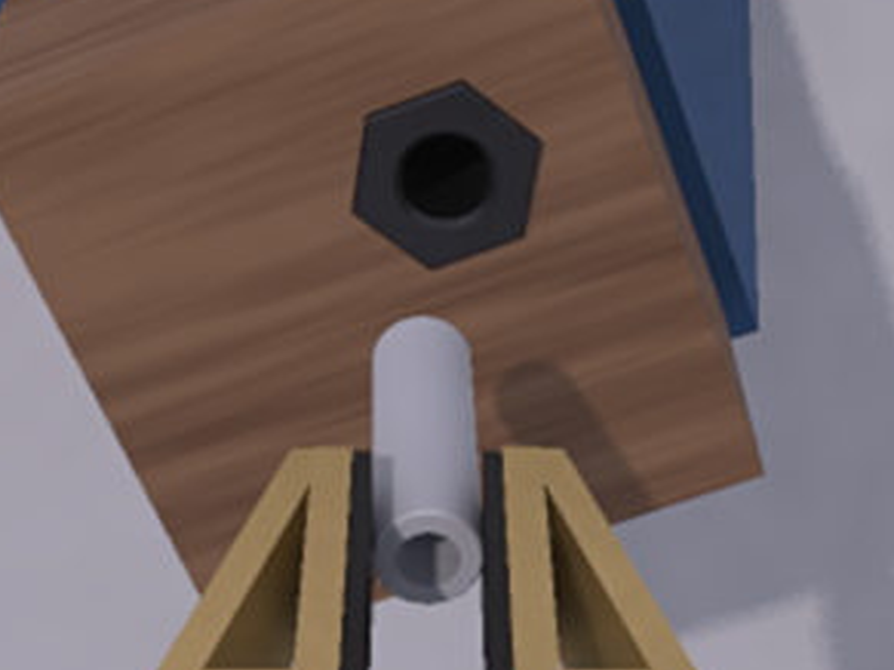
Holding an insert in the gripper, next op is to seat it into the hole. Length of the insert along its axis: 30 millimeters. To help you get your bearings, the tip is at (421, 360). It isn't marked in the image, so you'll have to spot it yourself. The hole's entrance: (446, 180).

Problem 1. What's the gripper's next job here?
Move the insert 2.4 mm right and 4.6 mm to the near side. Then guide it straight in.
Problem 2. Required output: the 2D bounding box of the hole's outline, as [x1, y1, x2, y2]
[400, 137, 492, 223]
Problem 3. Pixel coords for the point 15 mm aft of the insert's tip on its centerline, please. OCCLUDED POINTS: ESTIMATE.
(424, 453)
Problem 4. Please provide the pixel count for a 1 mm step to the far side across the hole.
10.6
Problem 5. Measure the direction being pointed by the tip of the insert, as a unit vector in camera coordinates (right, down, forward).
[-0.02, -0.54, 0.84]
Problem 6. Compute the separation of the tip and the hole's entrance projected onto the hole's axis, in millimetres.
25.3 mm
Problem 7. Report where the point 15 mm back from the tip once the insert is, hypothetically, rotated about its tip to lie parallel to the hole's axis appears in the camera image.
(422, 453)
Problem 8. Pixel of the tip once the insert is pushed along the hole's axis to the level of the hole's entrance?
(420, 229)
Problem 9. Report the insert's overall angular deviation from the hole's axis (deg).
1°
